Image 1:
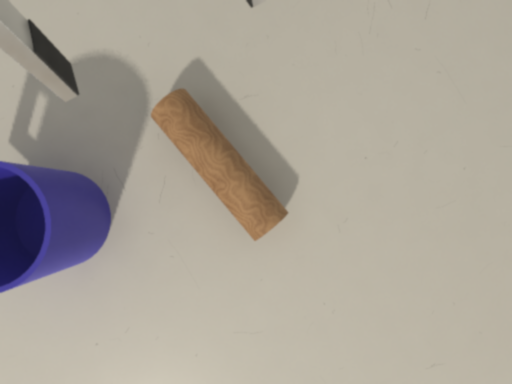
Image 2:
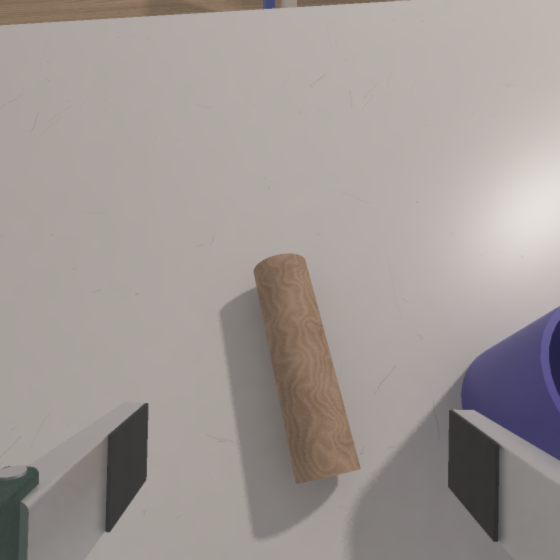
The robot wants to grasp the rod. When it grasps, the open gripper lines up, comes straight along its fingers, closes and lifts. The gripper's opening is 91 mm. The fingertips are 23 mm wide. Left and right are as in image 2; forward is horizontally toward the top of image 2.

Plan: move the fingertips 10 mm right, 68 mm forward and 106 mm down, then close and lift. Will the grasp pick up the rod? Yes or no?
Yes

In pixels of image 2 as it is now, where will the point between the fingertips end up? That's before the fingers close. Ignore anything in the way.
(303, 336)

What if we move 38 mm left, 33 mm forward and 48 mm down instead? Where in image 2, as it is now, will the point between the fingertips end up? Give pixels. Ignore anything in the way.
(205, 372)

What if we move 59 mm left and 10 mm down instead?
(114, 446)

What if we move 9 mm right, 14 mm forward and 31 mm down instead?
(315, 410)

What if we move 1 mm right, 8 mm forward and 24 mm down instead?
(297, 424)
